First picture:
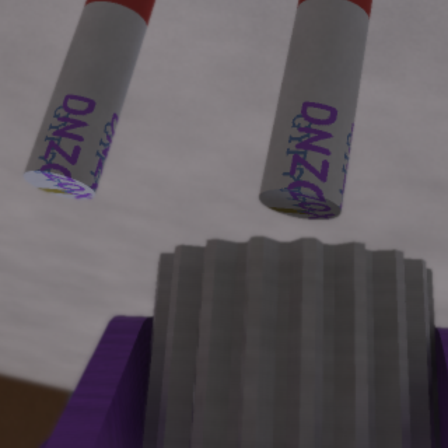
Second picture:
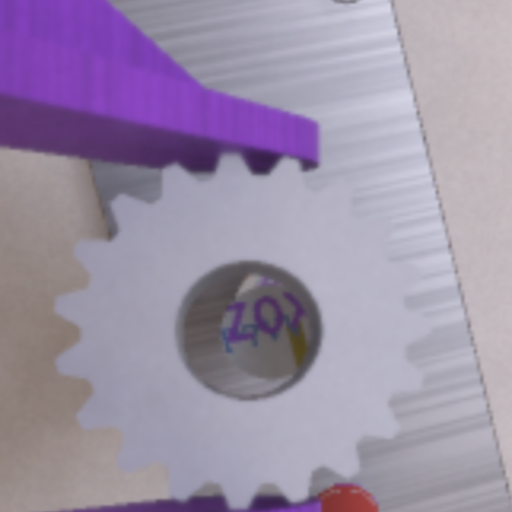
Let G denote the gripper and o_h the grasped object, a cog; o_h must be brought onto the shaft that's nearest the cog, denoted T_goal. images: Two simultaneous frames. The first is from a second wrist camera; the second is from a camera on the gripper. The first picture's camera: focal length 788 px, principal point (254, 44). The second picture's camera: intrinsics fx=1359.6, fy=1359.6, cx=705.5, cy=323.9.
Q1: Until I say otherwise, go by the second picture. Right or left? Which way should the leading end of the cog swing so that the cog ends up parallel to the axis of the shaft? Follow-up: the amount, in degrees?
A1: Right, 4°
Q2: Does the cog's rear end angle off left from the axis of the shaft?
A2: No
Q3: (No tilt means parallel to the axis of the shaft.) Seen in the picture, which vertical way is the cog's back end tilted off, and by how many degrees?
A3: Up, 8°
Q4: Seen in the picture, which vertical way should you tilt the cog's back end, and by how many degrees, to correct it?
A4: Down, 8°
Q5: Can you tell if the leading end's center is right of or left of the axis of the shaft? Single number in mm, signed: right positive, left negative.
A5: -2.0
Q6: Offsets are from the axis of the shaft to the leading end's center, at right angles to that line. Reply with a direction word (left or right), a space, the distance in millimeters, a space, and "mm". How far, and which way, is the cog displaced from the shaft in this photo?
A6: left 2.0 mm
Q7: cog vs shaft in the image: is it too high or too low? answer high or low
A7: high
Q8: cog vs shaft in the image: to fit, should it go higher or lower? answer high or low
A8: low
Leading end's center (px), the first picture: (293, 268)
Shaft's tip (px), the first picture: (299, 205)
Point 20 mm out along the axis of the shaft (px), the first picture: (267, 387)
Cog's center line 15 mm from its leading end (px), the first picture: (289, 419)
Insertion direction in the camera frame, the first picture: [0.19, -0.85, 0.49]
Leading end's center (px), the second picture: (246, 334)
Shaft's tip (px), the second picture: (271, 332)
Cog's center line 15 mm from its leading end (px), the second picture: (249, 331)
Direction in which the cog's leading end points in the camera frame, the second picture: [-0.33, 0.03, 0.94]
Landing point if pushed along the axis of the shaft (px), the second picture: (250, 325)
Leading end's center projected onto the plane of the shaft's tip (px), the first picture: (305, 200)
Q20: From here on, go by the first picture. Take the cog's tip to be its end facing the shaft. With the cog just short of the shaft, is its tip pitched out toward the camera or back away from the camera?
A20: Out toward the camera
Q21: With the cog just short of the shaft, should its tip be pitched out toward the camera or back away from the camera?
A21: Back away from the camera
